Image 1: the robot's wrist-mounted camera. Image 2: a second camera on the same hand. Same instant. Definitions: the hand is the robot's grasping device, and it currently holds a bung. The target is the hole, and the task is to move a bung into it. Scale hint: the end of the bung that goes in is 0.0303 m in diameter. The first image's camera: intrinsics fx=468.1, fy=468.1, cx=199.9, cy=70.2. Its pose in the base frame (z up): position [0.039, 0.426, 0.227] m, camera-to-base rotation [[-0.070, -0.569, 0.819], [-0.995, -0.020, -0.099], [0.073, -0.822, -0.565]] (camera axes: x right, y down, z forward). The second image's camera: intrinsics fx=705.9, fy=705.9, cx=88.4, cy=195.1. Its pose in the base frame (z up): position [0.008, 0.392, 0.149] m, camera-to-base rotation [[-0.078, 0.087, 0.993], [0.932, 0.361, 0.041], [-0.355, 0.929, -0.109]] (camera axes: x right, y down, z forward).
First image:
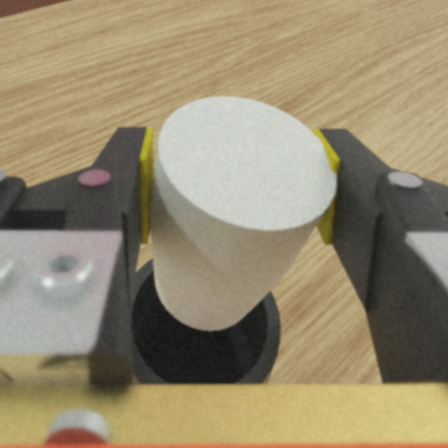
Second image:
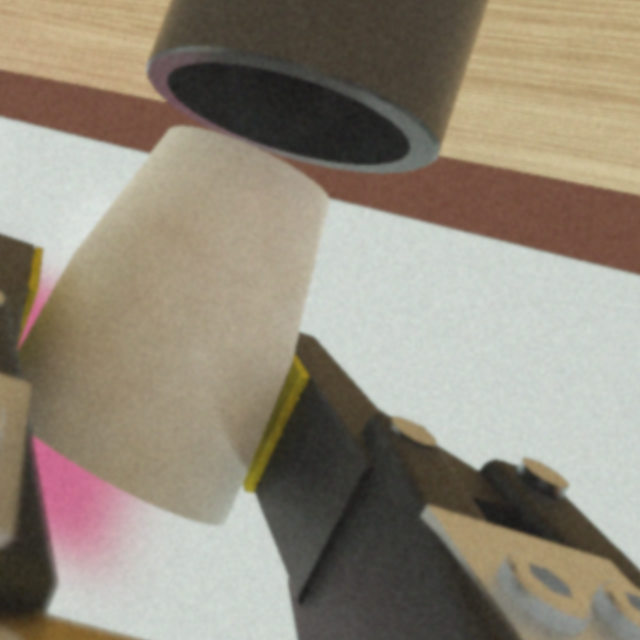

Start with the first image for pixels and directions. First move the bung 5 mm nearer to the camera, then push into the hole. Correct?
No. Swing the bung's tail end 6° to the left, pivoting on its leading end. Then make that move, and guide it straight in.
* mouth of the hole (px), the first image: [199, 314]
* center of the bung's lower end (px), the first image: [205, 278]
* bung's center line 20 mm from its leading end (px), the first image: [224, 222]
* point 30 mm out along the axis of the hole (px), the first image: [211, 231]
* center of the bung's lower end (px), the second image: [245, 170]
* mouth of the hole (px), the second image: [281, 118]
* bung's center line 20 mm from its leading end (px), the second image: [178, 307]
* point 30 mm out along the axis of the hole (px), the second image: [201, 345]
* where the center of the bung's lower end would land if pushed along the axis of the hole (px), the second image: [262, 122]
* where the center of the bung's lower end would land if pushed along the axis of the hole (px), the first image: [202, 295]

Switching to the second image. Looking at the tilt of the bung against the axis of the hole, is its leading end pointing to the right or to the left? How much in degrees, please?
6° right

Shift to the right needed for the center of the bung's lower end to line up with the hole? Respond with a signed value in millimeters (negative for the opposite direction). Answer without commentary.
2

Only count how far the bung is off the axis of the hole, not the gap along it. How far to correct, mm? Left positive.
-2 mm
